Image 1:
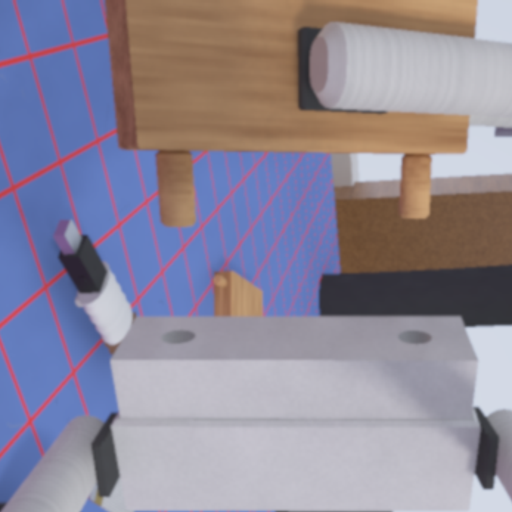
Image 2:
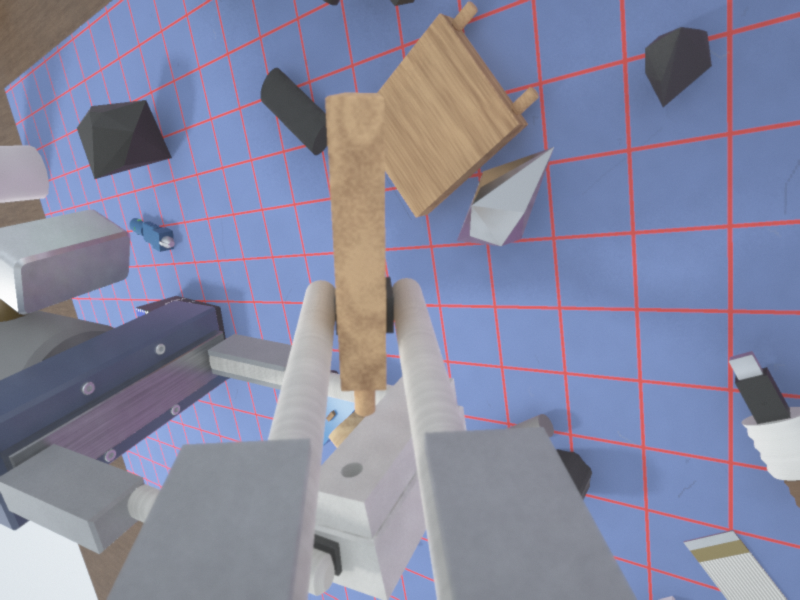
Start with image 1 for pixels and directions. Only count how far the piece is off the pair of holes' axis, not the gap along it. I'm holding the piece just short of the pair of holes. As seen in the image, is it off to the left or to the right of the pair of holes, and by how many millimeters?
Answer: To the right, 2.1 mm
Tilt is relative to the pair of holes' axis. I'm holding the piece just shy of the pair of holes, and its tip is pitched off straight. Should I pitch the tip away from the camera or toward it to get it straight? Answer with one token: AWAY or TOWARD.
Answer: AWAY
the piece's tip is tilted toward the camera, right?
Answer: yes
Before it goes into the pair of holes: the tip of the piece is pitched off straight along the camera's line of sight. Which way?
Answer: Toward the lens
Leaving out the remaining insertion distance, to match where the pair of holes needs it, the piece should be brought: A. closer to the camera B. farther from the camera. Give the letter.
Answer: B
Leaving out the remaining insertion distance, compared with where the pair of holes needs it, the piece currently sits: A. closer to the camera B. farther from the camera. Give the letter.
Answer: A
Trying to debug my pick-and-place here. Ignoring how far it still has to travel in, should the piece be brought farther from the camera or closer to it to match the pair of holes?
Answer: Farther
